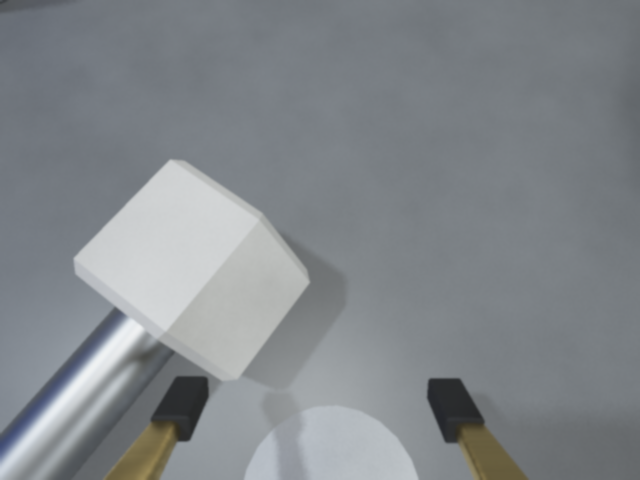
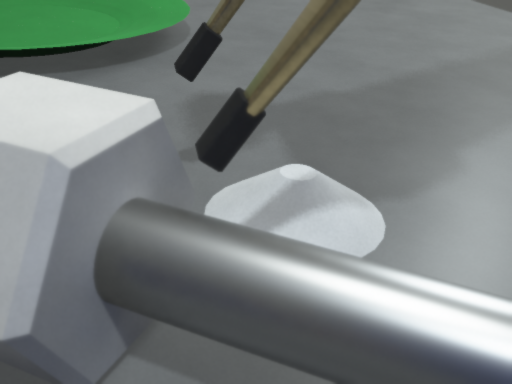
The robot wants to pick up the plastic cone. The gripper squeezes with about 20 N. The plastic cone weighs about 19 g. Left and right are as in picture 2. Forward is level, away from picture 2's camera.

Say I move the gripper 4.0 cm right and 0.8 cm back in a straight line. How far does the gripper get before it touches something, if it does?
All the way
